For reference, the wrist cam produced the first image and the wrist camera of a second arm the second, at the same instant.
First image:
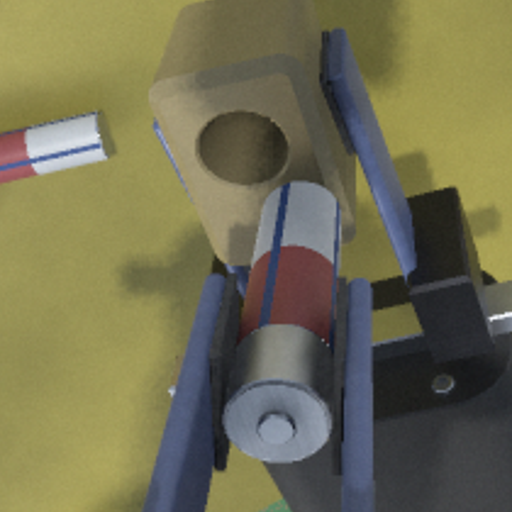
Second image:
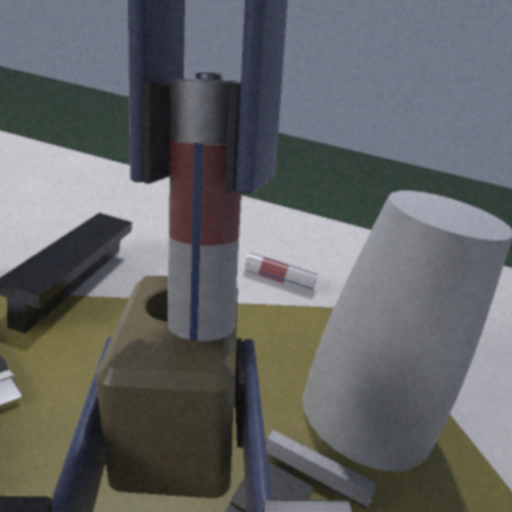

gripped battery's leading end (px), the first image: [301, 214]
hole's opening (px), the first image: [243, 150]
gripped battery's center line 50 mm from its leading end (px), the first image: [277, 423]
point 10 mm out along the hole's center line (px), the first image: [237, 185]
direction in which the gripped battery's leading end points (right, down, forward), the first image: [0.02, -0.41, 0.91]
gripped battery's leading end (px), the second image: [201, 326]
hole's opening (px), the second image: [178, 303]
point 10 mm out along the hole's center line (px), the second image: [177, 266]
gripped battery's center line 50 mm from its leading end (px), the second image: [209, 80]
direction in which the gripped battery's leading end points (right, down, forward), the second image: [-0.04, 0.96, 0.28]
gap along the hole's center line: 3.1 mm
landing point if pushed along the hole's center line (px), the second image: [201, 338]
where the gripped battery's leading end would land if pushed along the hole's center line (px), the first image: [302, 204]
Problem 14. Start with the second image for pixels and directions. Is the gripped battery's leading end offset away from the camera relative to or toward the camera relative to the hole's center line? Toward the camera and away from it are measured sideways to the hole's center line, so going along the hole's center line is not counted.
toward
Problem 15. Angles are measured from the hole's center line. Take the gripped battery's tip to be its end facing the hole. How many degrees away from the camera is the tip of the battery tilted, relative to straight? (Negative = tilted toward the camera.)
-7°
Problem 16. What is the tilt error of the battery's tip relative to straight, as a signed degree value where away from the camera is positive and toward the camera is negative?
-7°
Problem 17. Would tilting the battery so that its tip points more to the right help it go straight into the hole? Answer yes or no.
yes
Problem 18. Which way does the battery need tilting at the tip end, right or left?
Right
